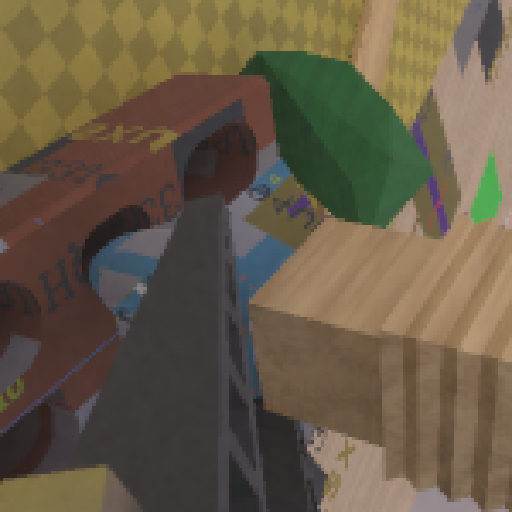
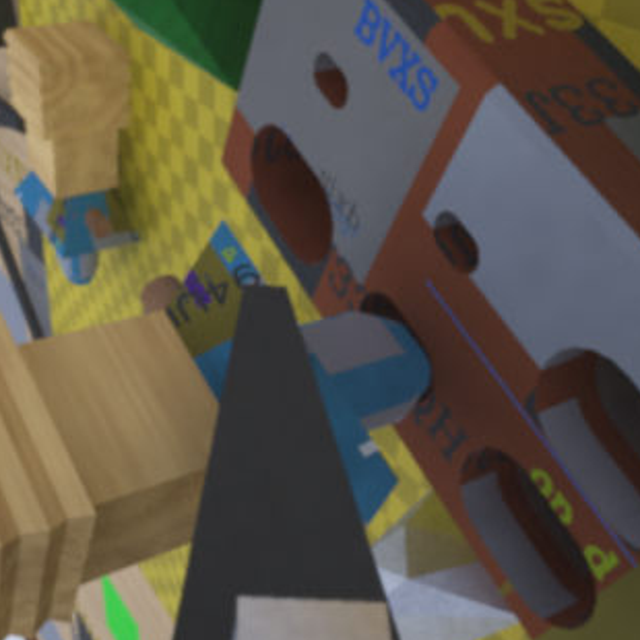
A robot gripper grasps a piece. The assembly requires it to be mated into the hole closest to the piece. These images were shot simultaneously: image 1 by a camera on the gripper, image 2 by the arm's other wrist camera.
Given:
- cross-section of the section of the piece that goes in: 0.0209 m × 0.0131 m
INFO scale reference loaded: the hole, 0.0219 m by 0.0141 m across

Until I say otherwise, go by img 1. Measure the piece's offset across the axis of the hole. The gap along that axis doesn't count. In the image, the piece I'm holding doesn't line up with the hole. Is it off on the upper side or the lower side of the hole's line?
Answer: lower
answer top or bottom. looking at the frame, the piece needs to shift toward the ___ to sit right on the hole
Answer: top
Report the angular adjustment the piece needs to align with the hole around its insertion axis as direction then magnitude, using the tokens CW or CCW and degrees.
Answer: CW 3
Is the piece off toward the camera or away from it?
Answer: toward
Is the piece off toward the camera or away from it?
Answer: toward
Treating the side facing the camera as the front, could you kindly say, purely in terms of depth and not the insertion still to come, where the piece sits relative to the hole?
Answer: In front of it
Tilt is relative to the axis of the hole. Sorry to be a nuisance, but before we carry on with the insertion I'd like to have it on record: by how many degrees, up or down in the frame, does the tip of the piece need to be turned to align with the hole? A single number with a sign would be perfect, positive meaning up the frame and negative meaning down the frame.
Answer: -2°
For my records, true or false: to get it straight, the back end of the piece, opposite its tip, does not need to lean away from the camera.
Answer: True
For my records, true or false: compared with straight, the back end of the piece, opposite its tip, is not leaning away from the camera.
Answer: False
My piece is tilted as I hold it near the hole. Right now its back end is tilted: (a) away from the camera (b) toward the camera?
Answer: a
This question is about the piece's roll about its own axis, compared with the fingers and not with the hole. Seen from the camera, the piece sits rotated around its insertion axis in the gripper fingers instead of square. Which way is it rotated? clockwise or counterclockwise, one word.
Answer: clockwise
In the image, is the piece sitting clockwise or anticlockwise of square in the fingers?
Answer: clockwise
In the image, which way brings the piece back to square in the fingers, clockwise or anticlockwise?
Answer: anticlockwise
